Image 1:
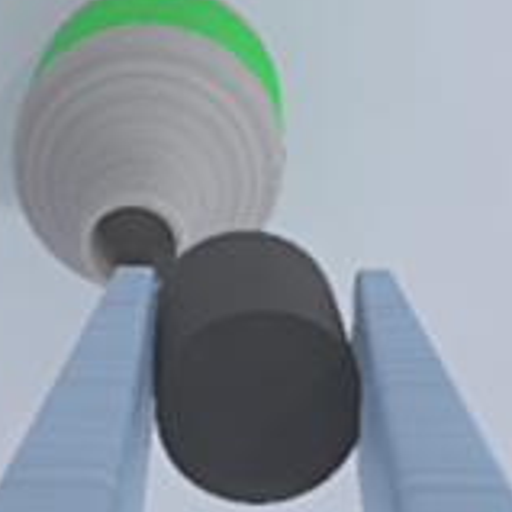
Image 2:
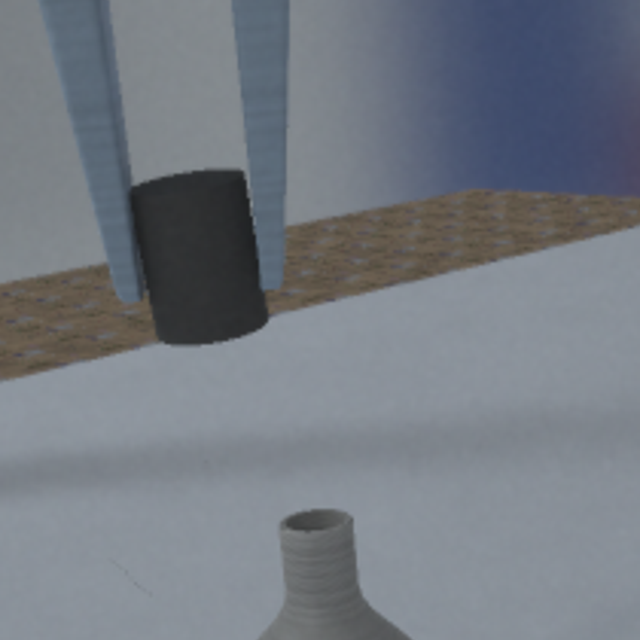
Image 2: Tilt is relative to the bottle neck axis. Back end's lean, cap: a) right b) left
b
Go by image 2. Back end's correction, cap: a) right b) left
a
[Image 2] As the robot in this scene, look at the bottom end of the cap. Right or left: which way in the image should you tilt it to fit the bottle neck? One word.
left
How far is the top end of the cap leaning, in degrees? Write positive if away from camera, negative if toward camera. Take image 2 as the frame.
-3°
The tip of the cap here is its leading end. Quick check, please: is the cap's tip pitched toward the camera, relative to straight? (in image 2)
No
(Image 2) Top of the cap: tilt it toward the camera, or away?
Away
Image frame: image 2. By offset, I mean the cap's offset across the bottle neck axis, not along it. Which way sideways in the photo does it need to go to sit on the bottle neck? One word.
right
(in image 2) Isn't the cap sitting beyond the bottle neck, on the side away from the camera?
No
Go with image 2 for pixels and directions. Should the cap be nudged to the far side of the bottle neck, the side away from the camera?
Yes
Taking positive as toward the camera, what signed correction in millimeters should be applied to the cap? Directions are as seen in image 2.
-7.2 mm
